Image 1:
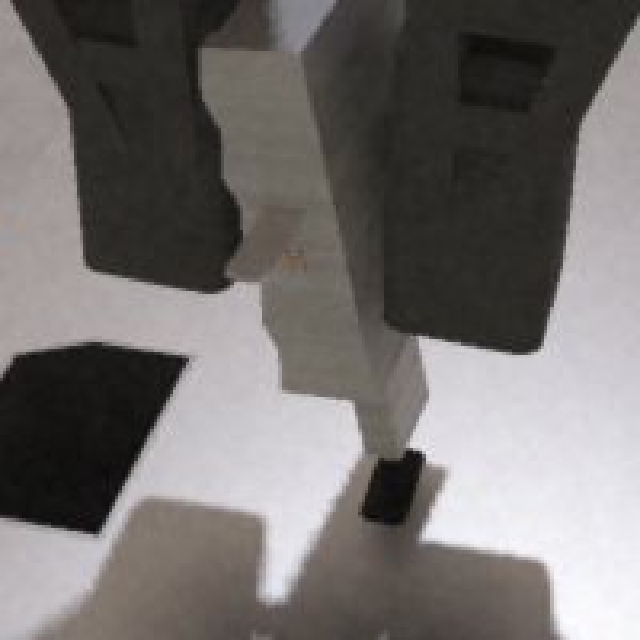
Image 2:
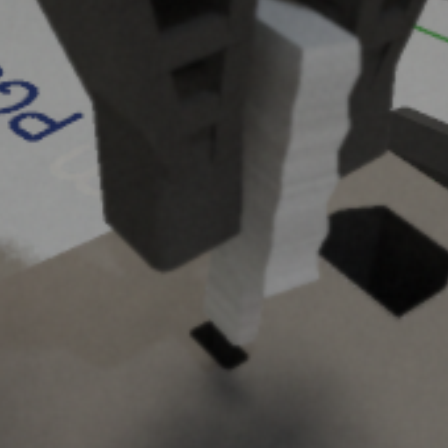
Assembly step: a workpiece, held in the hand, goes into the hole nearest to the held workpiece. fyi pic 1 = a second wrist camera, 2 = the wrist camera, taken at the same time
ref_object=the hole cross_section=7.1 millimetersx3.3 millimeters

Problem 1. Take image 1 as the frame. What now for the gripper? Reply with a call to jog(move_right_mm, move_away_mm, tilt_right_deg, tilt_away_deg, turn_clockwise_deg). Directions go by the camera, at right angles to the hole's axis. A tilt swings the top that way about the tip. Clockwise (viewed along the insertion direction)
jog(-0.5, -1.5, 7, -1, -5)
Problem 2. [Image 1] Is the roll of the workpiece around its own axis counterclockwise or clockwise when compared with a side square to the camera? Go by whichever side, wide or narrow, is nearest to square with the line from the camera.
clockwise
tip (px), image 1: (397, 424)
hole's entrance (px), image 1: (393, 484)
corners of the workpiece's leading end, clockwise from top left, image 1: (394, 388), (431, 393), (401, 462), (362, 456)
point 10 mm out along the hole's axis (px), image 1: (389, 378)
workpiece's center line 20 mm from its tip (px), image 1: (347, 191)
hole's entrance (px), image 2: (219, 344)
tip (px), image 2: (229, 324)
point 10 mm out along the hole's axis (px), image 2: (222, 274)
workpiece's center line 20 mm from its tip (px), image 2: (255, 157)
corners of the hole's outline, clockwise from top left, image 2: (186, 332), (211, 318), (252, 357), (227, 372)
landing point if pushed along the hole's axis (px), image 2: (228, 353)
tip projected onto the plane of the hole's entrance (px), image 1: (399, 468)
